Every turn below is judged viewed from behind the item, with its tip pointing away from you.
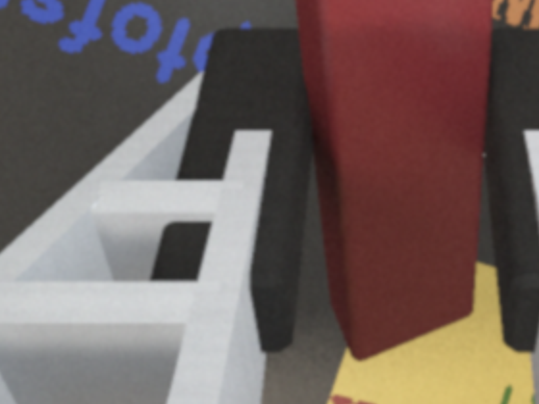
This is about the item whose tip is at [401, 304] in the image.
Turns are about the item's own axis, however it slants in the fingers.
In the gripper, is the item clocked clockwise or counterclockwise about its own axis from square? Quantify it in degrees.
23° counterclockwise
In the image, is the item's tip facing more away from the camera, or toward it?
away
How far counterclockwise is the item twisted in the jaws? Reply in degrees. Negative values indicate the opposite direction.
+23
